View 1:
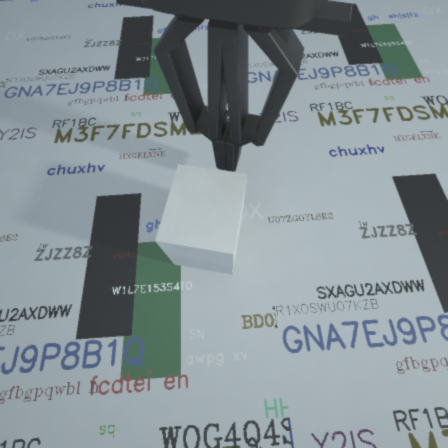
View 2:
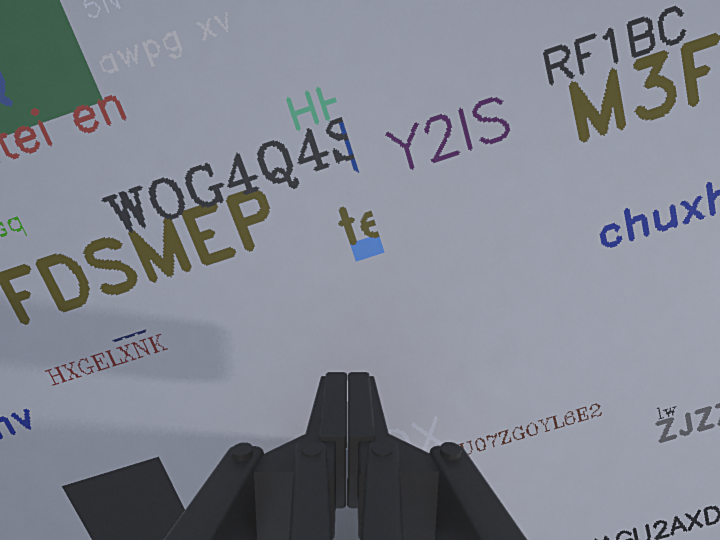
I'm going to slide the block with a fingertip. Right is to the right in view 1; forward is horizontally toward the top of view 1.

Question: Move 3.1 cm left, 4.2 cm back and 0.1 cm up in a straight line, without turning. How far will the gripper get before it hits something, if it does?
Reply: About 2.5 cm
